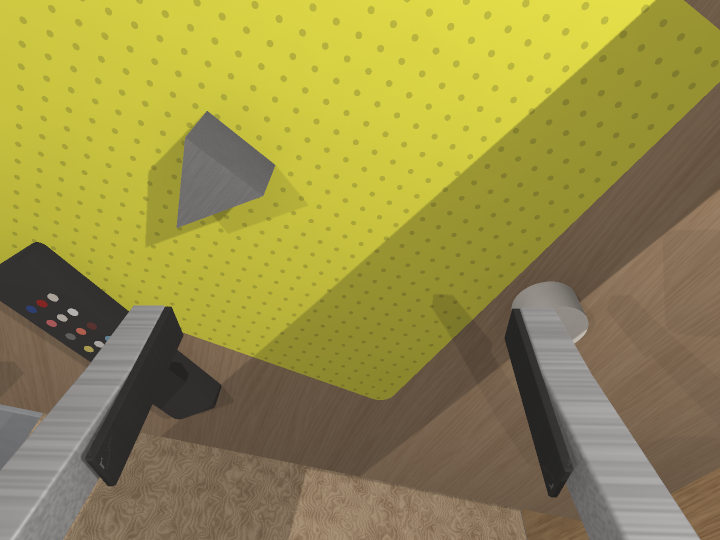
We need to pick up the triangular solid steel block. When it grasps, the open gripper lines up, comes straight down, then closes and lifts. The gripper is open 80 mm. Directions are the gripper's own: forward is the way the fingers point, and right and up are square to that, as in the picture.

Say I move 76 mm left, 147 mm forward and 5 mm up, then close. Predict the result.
The fingers miss it, and close on air.
